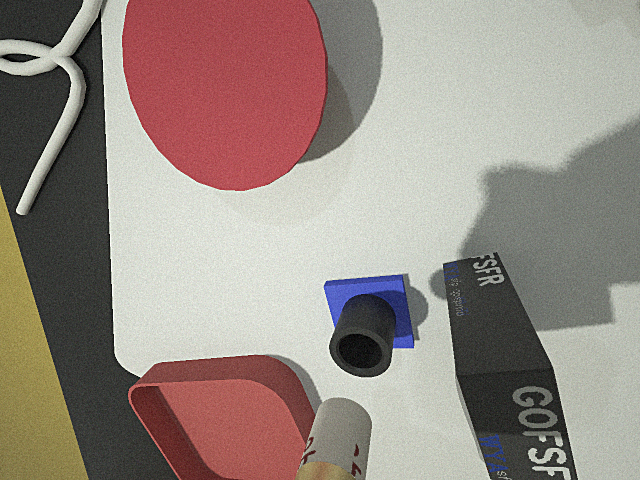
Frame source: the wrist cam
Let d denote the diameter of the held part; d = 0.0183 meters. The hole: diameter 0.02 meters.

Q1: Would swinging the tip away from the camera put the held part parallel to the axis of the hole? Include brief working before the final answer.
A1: If it were straight, the held part would be seen about 53° from end-on
It's seen about 47° from end-on
Its back end leans 53 - 47 = 6° toward the camera, so its tip points away from the camera
=> No

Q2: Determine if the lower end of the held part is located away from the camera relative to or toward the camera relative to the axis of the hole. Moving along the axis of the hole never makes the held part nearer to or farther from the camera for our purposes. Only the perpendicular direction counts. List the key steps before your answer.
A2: Tip at [344, 419], hole at [359, 353]
Gap along the axis ≈ 42.6 mm
Pushed straight in, it lands at [364, 336]
Its miss has a component of 17.5 px toward the camera
Scale that way ≈ 1.72 px/mm
Offset = 17.5 / 1.72 = 10.2 mm
=> Toward

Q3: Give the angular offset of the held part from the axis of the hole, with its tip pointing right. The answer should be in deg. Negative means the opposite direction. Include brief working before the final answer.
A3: Tip at [344, 419]
10 mm back along its center line: [338, 445]
If it were straight, that would be at [337, 448]
The difference has a component of 0.5 px right
At about 3.42 px/mm, that's 0.5 / 3.42 = 0.1 mm
Its back end leans asin(0.1 / 10) = 1° that way, so its tip points left
=> -1
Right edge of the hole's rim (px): [381, 359]
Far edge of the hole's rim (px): [355, 368]
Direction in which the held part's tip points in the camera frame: [0.26, -0.29, 0.92]
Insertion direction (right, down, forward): [0.29, -0.39, 0.87]
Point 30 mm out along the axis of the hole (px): [345, 407]
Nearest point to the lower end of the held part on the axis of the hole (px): [338, 438]
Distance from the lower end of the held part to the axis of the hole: 10.2 mm
